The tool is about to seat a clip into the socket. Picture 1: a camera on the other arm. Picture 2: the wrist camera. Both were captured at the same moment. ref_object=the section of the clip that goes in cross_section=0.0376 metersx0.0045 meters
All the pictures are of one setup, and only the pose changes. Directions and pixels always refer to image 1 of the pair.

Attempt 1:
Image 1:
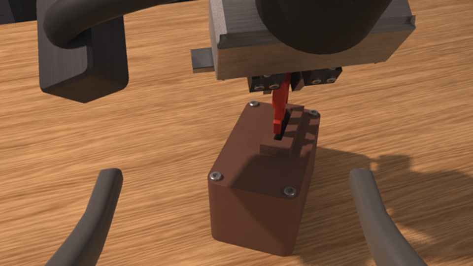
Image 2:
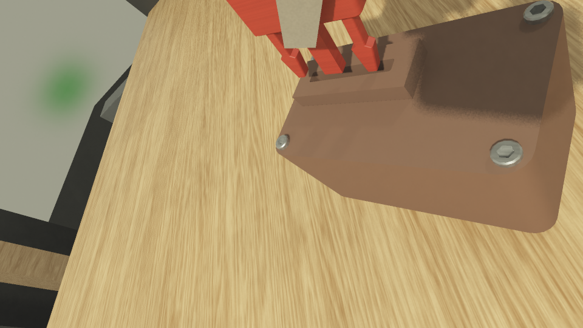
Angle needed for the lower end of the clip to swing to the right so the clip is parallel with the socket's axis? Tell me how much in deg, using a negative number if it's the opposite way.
1
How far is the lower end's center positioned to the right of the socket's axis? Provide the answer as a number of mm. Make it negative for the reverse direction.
-2.2
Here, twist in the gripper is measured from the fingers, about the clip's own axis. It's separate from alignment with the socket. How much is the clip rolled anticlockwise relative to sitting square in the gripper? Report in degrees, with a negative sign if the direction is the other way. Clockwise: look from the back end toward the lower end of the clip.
-23
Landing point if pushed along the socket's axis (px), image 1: [280, 122]

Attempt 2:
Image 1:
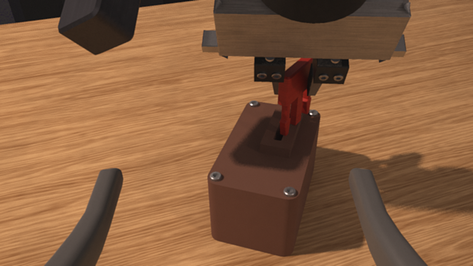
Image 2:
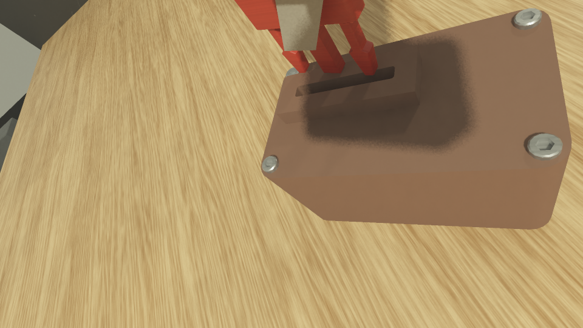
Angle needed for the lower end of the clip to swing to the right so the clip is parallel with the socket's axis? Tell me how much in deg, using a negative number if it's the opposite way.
0
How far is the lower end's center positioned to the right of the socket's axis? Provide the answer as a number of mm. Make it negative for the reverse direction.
7.6
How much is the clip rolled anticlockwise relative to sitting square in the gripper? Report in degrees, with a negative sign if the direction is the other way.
-30
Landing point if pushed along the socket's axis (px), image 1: [295, 122]

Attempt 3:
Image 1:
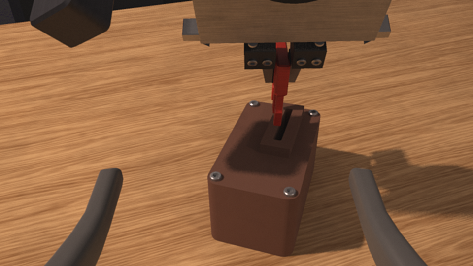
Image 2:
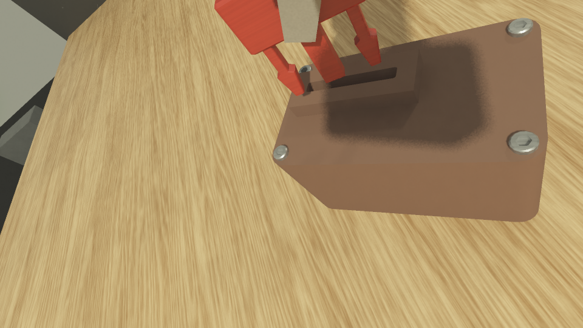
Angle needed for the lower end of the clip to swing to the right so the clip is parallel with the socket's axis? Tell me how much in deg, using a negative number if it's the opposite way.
2
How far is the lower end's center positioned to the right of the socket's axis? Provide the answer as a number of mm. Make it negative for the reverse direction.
-5.6
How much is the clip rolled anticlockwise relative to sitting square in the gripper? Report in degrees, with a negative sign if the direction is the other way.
0
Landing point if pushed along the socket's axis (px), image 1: [275, 122]
